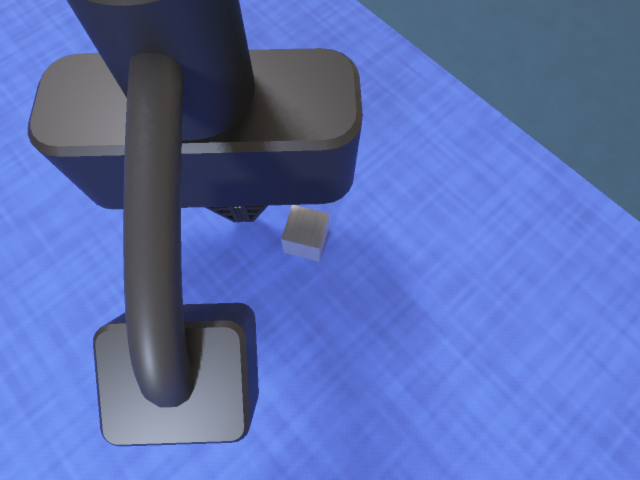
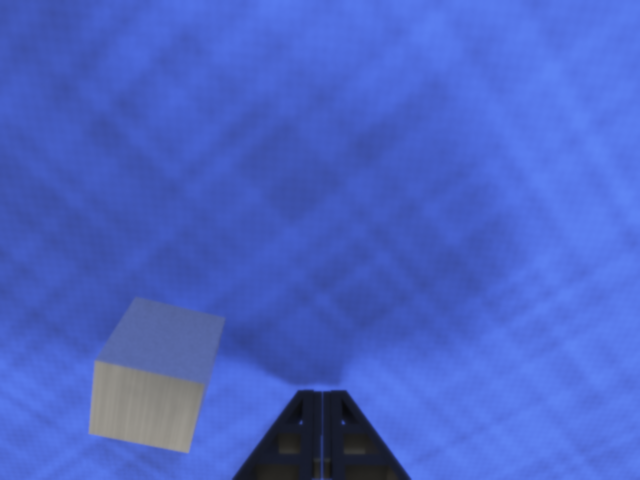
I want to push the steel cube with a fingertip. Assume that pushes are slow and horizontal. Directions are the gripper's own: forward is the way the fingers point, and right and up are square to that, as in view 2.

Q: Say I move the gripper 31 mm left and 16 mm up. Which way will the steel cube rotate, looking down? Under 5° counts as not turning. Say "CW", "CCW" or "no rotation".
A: CCW
